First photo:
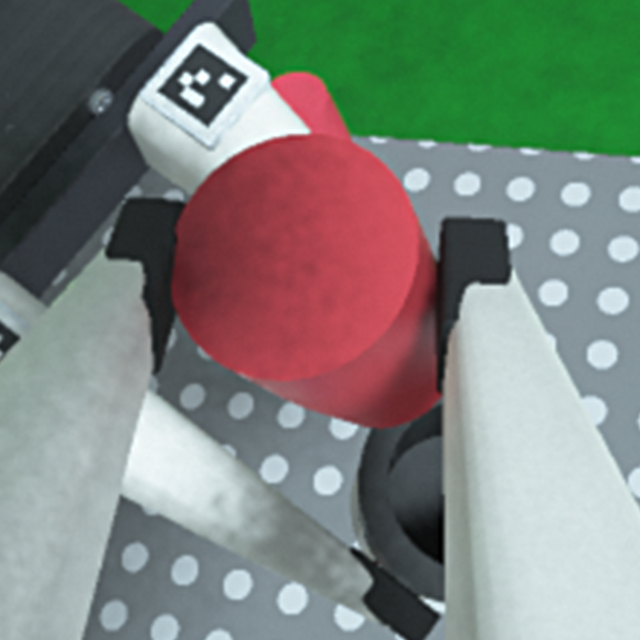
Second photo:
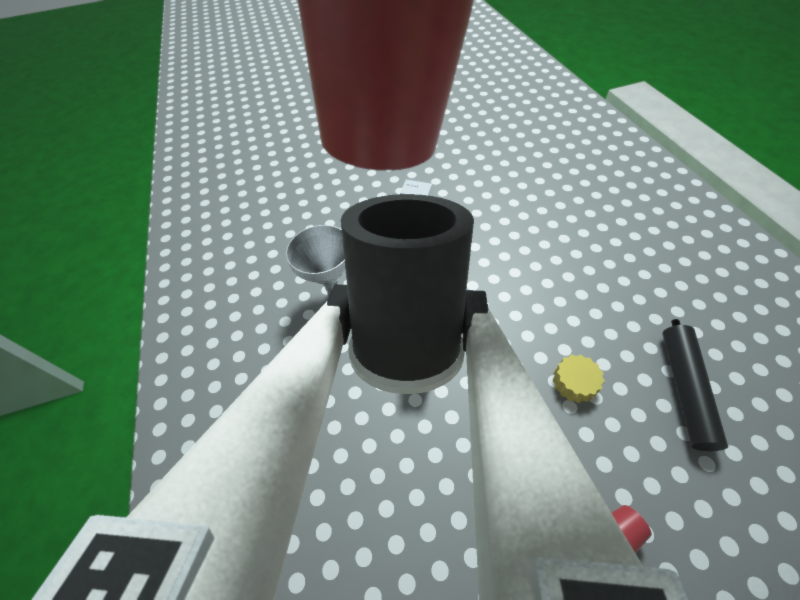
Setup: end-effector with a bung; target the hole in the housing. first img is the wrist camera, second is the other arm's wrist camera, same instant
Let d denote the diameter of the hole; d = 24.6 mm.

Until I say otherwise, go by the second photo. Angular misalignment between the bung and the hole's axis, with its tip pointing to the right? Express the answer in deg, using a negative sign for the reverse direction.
-5.0

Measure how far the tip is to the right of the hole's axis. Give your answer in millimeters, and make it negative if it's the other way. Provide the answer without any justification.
-5.7

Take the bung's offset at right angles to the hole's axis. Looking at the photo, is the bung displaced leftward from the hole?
Yes

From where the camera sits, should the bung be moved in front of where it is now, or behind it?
behind

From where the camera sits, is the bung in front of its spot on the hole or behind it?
in front

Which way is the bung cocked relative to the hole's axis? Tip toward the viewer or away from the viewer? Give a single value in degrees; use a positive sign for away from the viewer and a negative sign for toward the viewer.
12.9

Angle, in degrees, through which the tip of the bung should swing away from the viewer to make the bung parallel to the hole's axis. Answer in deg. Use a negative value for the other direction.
-12.9
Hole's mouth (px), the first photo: (473, 483)
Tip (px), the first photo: (380, 349)
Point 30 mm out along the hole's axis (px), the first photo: (495, 459)
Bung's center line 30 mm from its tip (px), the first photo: (317, 282)
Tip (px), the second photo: (379, 140)
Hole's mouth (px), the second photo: (407, 217)
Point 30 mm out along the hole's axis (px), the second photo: (407, 81)
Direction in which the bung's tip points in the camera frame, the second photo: [-0.08, 0.67, 0.74]
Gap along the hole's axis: 22.9 mm
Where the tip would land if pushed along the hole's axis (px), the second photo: (382, 254)
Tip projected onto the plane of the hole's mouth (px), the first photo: (378, 381)

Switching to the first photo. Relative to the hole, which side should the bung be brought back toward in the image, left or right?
Right

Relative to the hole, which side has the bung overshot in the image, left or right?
Left

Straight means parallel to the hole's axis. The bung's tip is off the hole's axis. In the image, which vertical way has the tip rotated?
Down

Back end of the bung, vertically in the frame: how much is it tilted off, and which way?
2.5°, up
